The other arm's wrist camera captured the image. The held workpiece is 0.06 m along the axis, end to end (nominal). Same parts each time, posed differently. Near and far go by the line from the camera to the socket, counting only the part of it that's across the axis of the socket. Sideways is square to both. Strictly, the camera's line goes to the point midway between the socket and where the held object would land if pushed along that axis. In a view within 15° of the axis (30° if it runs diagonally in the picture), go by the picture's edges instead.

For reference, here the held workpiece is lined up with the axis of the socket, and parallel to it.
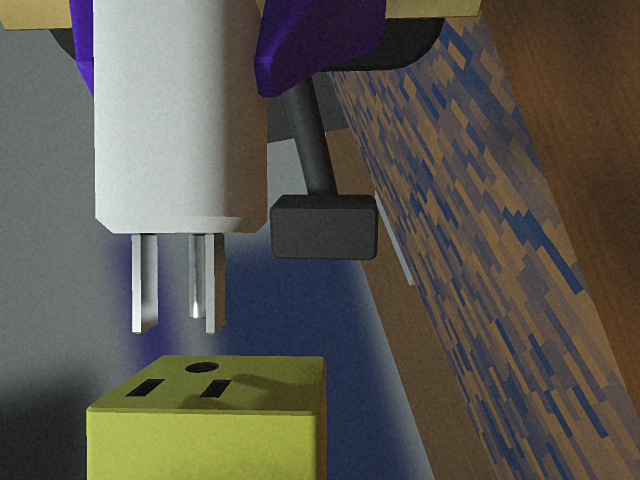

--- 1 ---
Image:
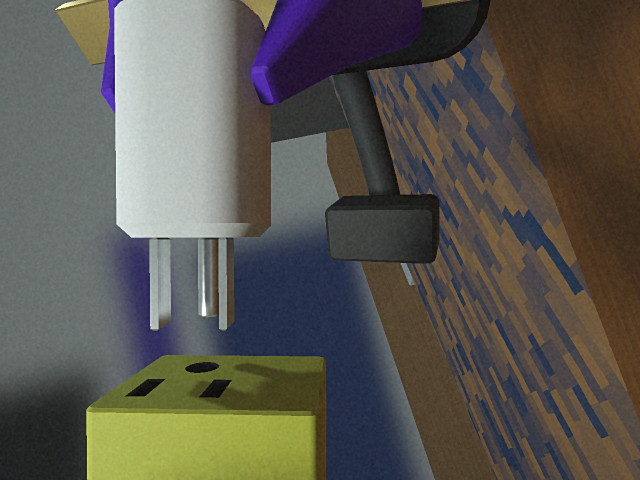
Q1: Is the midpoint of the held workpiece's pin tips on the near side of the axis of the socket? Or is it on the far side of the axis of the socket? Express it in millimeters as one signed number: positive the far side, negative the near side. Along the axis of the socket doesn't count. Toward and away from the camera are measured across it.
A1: 5.6

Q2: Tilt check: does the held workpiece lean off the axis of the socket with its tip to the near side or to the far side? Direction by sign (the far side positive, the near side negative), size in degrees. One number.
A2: 0
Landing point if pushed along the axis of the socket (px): [202, 367]
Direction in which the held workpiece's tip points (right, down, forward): [0.00, 1.00, 0.01]
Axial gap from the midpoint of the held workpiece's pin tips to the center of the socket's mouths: 9.5 mm

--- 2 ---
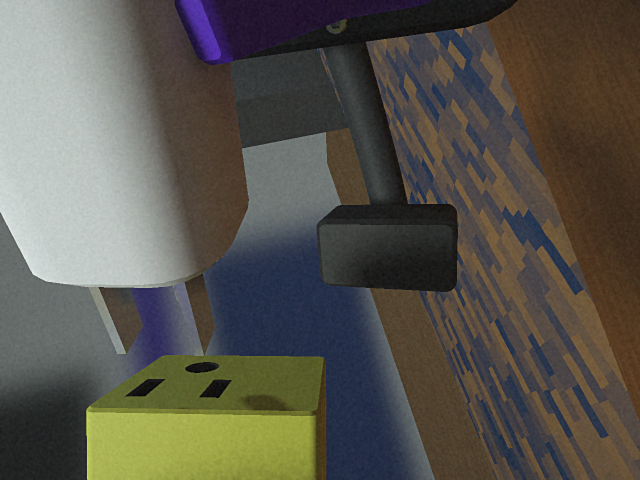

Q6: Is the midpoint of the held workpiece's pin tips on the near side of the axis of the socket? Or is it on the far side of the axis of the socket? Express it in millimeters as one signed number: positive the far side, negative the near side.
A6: -4.8

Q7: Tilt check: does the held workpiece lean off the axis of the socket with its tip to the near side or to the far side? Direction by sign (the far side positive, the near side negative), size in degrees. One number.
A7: 30
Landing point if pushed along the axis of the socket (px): [179, 387]
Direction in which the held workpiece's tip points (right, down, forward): [0.03, 0.84, 0.54]
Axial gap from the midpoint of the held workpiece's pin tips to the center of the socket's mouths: 12.1 mm

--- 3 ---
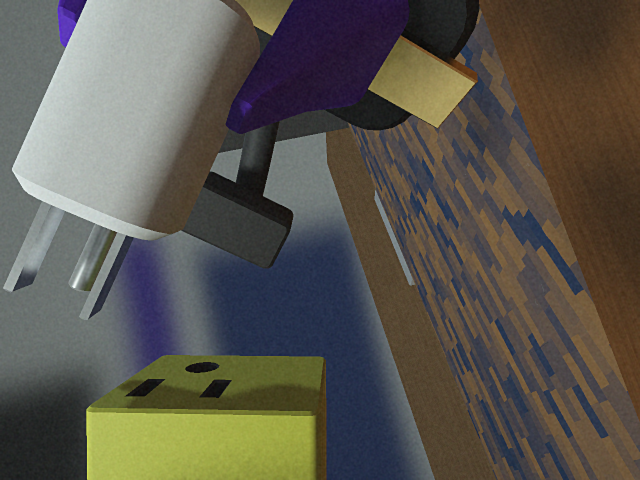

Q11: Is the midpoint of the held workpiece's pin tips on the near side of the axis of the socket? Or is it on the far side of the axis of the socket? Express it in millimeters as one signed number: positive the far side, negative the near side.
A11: 10.9

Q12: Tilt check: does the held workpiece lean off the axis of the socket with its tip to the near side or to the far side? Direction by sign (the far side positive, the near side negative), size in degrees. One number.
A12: 12
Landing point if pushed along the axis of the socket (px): [68, 376]
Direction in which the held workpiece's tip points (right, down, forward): [-0.42, 0.91, 0.02]
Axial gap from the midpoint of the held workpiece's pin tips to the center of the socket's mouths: 15.8 mm

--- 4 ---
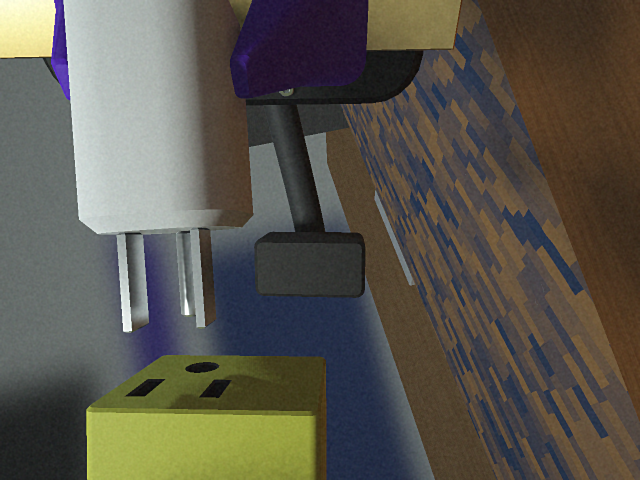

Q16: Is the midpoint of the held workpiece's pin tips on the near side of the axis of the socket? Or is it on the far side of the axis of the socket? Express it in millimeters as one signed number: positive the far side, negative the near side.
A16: 0.6

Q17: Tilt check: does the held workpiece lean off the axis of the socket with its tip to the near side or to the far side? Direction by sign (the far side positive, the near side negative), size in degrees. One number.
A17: -1
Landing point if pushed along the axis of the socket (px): [183, 377]
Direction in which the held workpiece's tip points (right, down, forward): [0.07, 1.00, 0.01]
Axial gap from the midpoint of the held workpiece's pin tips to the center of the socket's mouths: 10.8 mm

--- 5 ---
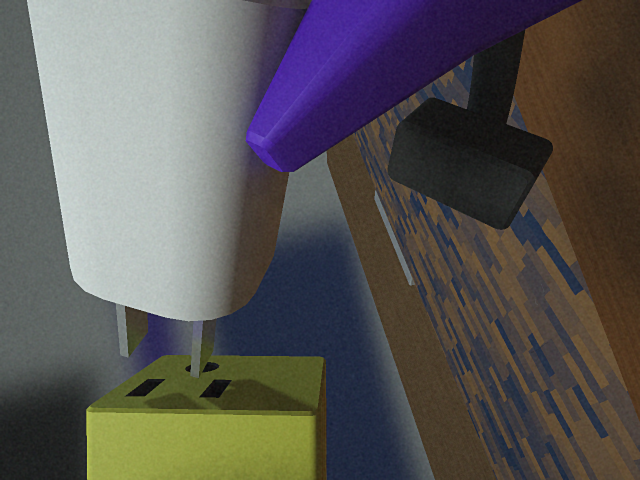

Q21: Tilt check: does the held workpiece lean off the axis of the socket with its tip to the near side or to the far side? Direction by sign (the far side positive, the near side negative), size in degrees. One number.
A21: 35
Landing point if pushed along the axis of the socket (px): [182, 378]
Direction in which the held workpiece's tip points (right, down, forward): [-0.21, 0.82, 0.54]
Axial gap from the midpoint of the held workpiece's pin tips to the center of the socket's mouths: 8.4 mm

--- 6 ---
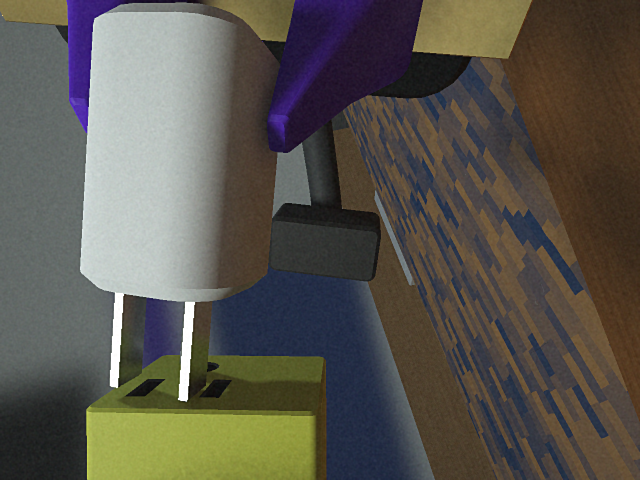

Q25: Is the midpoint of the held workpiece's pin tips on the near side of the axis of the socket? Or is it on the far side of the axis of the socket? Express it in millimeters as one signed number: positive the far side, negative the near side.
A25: -1.9

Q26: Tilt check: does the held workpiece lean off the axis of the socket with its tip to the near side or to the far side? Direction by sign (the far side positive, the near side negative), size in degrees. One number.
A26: 5
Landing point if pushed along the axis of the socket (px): [175, 382]
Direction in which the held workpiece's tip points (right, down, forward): [-0.09, 0.99, 0.07]
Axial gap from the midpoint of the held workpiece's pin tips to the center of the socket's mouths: 1.2 mm
